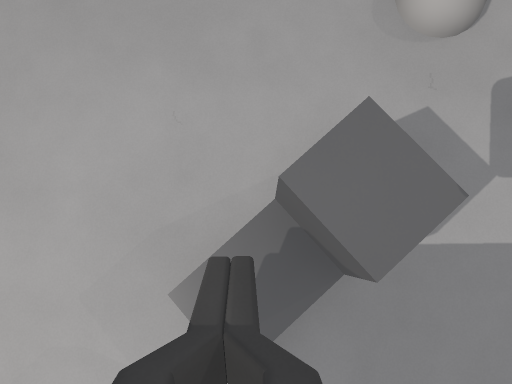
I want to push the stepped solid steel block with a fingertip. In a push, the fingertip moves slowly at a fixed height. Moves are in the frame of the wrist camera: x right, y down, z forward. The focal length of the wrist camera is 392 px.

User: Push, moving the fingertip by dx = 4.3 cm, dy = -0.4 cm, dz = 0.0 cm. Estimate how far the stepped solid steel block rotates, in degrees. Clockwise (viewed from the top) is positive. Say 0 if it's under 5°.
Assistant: -22
